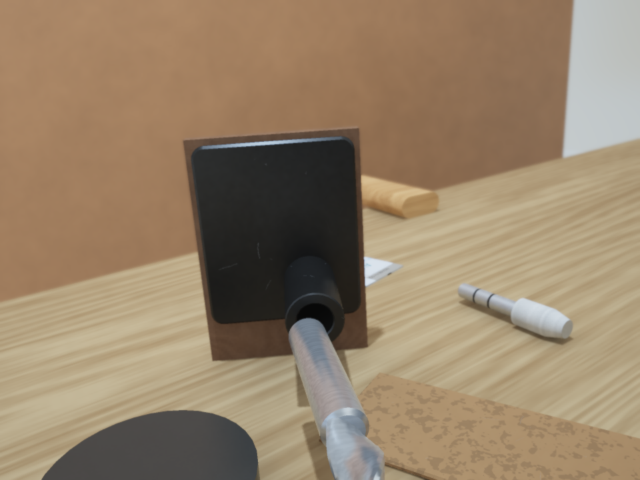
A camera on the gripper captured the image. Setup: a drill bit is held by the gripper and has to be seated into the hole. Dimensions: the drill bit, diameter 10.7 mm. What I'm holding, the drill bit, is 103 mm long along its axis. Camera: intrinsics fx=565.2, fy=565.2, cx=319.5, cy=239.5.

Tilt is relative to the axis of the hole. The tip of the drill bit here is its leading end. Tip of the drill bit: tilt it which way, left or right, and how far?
8° to the right

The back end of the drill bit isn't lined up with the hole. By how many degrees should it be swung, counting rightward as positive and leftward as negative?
-8°

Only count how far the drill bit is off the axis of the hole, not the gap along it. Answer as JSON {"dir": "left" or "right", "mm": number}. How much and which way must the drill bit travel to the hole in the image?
{"dir": "right", "mm": 2.9}
